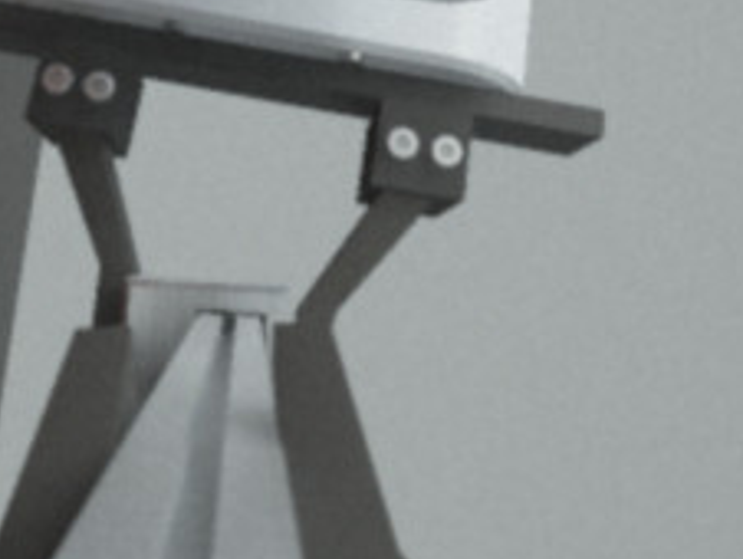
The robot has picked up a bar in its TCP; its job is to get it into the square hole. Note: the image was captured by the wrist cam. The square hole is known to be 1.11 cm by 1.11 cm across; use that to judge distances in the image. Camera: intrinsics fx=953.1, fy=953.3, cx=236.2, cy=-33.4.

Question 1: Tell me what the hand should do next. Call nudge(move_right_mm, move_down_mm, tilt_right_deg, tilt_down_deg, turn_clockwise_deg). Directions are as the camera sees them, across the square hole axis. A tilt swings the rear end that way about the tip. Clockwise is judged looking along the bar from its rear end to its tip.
nudge(0.2, 0.2, 0, 0, 0)
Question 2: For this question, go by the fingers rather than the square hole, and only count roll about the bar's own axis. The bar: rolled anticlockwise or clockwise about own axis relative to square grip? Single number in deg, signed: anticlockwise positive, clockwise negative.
-4.1
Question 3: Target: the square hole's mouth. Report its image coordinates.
(229, 348)
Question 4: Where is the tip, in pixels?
(227, 347)
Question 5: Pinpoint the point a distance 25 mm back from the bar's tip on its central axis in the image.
(224, 367)
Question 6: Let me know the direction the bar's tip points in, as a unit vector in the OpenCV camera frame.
[0.01, 0.27, 0.96]
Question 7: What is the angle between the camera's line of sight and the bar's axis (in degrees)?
6.0 deg
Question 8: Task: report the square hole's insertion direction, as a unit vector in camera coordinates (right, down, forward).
[0.01, 0.27, 0.96]
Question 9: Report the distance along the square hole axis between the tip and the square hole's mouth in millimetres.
Hard to tell when looking along the axis: roughly 0 to 9 mm. A look from the side would help.
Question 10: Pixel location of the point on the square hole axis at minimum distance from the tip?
(229, 348)
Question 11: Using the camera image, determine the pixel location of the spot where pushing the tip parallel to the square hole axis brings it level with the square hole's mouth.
(227, 347)
